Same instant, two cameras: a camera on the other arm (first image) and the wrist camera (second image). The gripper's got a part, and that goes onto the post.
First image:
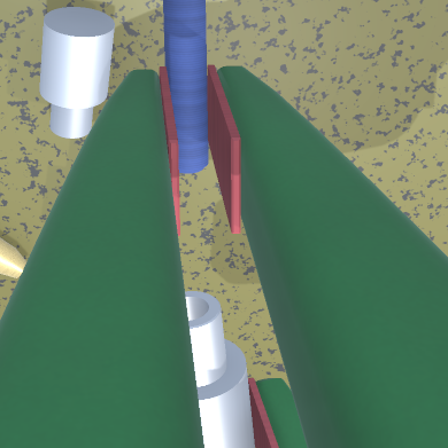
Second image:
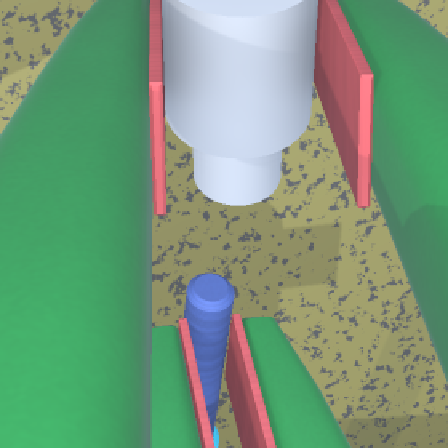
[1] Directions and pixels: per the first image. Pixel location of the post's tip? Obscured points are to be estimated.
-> [188, 168]

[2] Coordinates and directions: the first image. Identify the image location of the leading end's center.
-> [188, 308]

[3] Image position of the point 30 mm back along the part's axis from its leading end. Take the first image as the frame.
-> [202, 421]

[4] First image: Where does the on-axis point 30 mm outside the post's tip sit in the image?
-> [191, 291]

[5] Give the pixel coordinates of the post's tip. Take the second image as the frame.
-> [211, 287]

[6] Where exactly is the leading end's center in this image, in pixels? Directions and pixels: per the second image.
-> [237, 174]

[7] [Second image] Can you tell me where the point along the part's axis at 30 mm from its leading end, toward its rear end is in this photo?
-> [238, 31]

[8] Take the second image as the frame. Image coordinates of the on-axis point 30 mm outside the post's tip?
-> [226, 171]

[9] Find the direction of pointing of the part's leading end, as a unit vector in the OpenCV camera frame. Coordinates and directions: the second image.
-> [0.01, 0.84, 0.55]

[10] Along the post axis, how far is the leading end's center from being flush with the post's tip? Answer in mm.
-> 32 mm

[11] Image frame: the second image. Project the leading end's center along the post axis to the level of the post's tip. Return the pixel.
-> [219, 300]

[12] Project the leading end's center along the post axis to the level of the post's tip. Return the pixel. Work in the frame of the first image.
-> [185, 173]

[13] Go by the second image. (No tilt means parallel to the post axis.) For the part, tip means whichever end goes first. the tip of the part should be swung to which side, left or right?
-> left

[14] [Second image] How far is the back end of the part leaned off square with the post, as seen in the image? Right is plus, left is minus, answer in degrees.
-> -5°

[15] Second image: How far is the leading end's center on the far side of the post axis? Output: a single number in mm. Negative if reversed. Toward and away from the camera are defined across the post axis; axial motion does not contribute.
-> -3

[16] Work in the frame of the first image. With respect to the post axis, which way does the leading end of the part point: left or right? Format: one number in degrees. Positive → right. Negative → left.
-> -5

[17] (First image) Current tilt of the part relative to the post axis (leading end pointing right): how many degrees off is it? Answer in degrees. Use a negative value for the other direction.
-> -5
